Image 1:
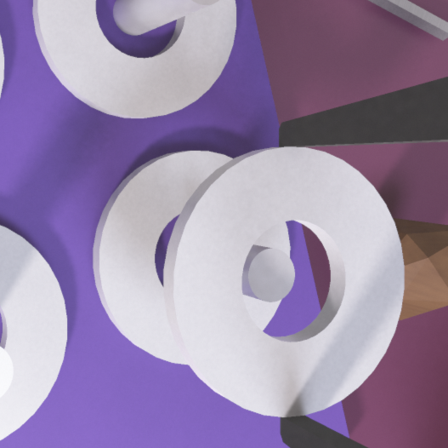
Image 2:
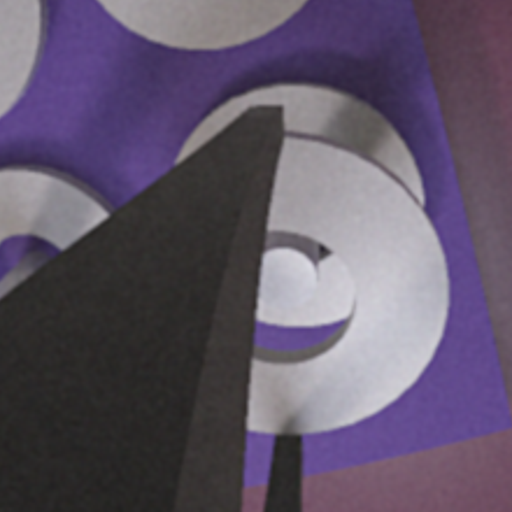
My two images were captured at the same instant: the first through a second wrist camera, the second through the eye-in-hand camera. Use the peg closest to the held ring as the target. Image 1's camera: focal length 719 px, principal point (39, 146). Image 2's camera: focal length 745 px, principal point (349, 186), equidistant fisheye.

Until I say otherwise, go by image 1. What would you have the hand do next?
It's lined up and straight, so guide it straight on.
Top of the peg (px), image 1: (271, 275)
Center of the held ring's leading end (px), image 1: (281, 277)
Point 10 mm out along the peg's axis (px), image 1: (305, 283)
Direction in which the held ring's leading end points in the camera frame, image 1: [-0.28, 0.03, 0.96]
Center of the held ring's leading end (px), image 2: (282, 287)
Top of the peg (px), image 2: (283, 279)
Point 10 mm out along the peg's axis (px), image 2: (278, 310)
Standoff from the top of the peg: 2.9 mm
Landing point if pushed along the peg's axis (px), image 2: (283, 279)
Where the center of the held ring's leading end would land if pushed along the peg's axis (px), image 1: (271, 275)

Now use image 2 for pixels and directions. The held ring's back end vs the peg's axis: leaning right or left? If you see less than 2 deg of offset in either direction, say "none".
none
